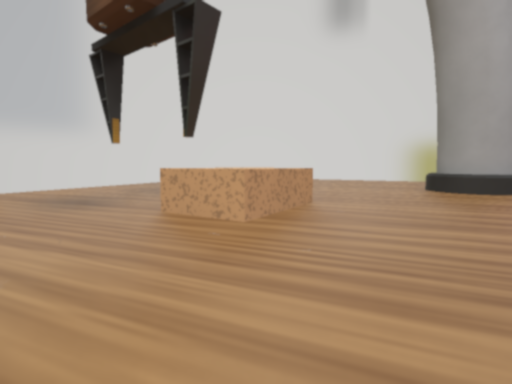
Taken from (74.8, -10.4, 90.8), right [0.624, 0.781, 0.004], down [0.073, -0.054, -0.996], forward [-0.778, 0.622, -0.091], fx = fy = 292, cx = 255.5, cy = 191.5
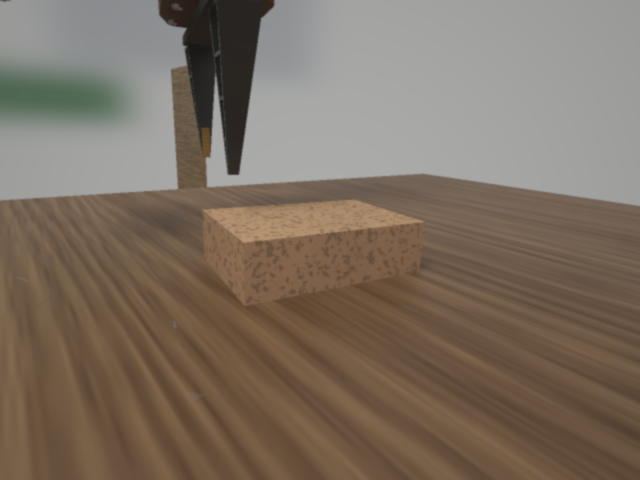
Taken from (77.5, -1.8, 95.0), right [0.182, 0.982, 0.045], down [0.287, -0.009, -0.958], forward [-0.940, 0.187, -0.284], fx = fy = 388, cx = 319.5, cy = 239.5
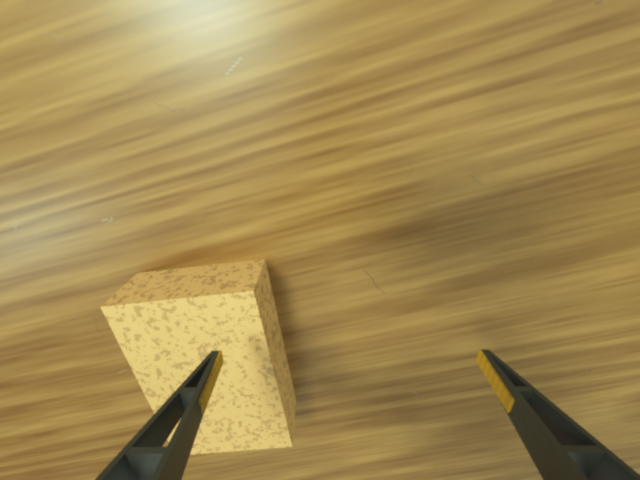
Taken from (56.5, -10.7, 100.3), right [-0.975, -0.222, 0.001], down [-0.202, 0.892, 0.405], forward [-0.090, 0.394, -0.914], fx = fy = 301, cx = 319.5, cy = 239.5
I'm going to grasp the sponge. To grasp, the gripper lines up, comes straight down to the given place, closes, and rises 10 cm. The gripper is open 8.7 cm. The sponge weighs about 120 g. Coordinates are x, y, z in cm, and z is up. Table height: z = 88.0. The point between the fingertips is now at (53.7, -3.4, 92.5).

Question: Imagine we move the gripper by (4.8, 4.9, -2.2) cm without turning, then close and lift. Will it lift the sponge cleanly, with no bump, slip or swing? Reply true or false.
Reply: true

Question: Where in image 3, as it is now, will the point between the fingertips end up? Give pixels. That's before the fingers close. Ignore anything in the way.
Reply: (216, 380)

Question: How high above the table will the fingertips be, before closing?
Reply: 2.3 cm
